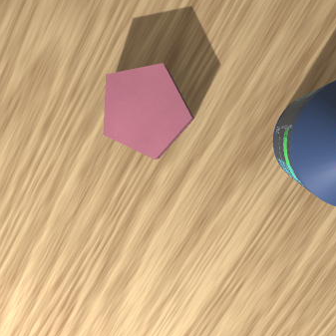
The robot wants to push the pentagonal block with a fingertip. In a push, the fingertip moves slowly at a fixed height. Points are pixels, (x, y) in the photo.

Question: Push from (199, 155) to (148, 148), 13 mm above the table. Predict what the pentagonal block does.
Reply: It slides, and turns clockwise by about 25° (seen from above).
